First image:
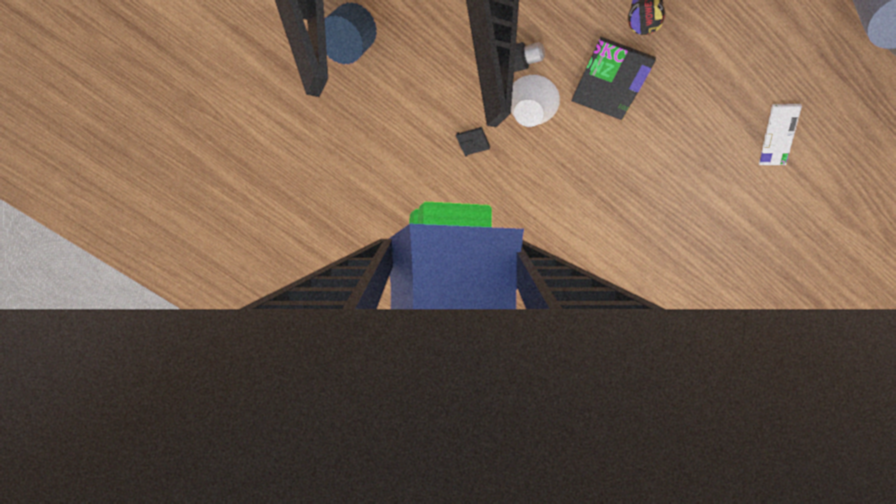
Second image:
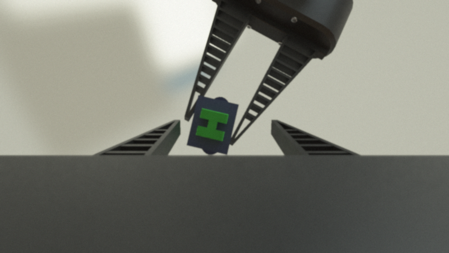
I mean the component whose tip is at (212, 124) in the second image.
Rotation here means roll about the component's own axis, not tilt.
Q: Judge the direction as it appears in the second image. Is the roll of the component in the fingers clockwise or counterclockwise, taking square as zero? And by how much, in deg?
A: counterclockwise, 15°
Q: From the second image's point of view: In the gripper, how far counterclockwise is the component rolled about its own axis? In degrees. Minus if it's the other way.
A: 15
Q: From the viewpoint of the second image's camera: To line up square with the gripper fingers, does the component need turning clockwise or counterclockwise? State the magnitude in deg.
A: clockwise, 15°
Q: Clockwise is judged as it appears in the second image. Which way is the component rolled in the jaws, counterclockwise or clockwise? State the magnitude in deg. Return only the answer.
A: counterclockwise, 15°
